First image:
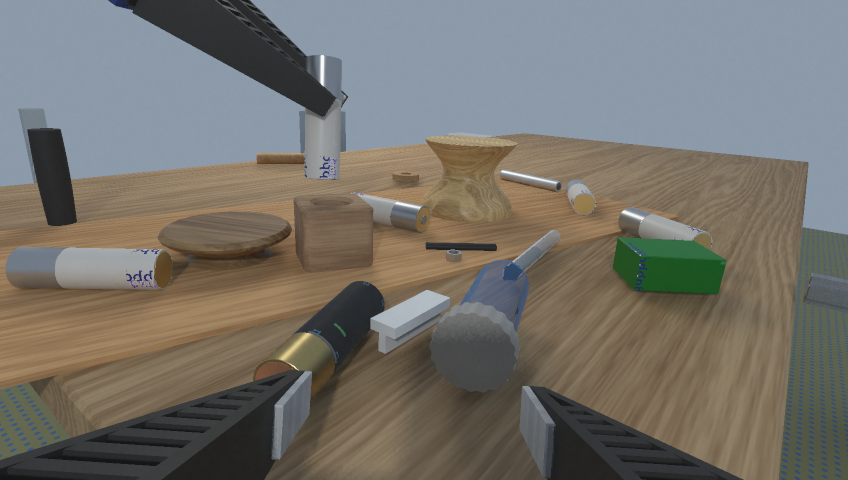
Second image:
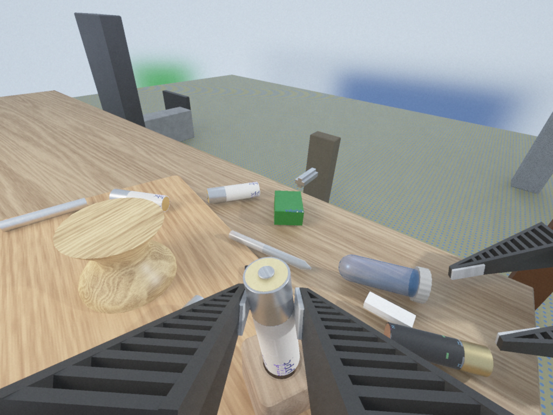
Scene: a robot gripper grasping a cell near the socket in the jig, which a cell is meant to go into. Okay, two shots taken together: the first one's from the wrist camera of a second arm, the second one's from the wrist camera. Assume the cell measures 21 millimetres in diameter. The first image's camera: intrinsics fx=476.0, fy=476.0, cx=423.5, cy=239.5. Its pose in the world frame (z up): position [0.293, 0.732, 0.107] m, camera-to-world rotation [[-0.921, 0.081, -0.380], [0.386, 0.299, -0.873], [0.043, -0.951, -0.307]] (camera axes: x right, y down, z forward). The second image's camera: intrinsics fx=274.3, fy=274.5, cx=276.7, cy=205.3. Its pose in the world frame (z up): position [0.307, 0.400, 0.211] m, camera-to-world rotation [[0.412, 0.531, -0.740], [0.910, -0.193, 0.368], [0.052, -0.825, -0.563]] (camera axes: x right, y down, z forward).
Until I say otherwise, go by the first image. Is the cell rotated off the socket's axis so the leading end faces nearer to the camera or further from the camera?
Nearer
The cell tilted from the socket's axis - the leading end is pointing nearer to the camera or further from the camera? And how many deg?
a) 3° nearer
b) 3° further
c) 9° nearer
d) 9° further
c
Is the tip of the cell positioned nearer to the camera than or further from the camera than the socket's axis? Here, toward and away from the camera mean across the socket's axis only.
Further
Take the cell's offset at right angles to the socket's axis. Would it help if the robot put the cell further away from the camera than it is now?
No
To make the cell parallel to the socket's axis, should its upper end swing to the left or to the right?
Left
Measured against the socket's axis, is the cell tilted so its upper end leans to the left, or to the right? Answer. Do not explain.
Right
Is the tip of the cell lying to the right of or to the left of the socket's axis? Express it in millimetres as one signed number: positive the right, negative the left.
-5.7
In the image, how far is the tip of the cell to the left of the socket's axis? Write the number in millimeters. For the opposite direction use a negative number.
+5.7
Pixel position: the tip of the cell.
[322, 178]
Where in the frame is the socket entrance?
[332, 201]
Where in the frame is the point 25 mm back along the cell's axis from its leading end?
[322, 137]
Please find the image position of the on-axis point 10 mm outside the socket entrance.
[331, 185]
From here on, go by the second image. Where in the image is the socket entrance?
[280, 358]
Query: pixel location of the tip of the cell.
[281, 356]
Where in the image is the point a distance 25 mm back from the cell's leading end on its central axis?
[277, 332]
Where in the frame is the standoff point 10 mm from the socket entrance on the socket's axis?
[281, 349]
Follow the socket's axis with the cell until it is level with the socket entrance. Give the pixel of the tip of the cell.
[280, 368]
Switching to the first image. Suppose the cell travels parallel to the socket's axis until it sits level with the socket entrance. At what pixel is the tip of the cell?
[322, 200]
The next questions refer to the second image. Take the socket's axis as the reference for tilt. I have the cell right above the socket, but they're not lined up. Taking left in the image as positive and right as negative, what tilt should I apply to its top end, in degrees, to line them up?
-9°
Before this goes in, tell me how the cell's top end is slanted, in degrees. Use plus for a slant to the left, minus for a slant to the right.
+9°
